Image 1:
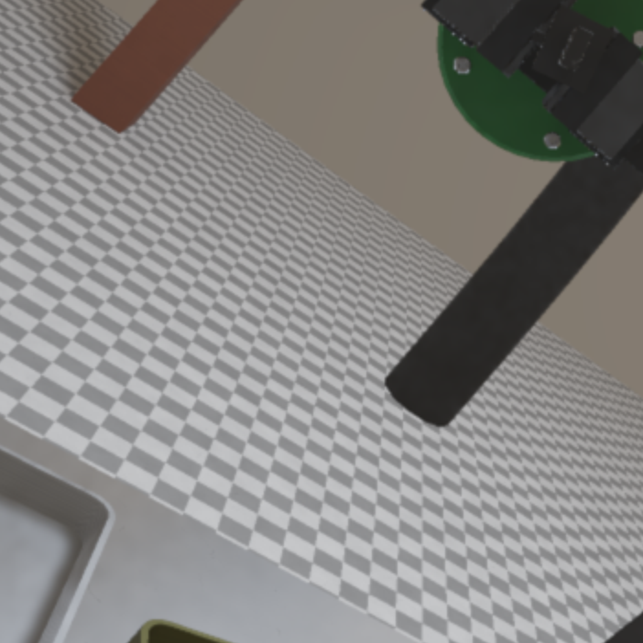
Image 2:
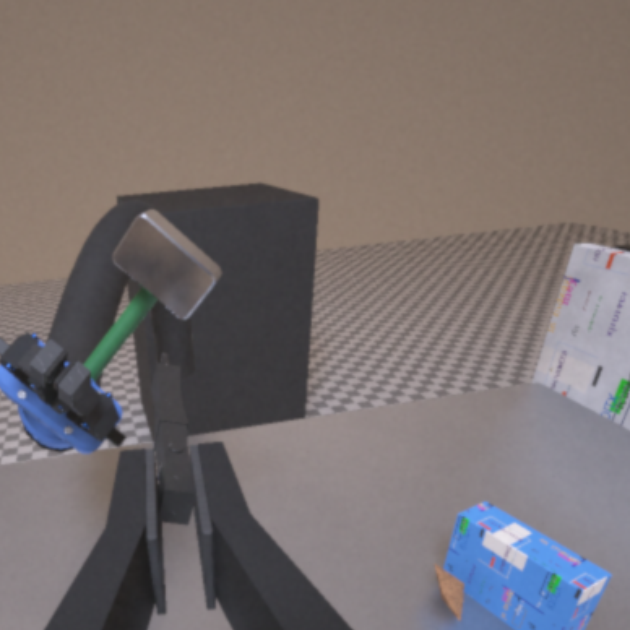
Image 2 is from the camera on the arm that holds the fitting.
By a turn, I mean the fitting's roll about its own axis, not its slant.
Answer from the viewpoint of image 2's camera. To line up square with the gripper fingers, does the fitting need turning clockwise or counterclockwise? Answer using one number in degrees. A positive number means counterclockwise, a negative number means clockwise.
16
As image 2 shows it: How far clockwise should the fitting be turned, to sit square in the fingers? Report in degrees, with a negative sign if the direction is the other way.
-16
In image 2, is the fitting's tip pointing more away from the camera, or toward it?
Away
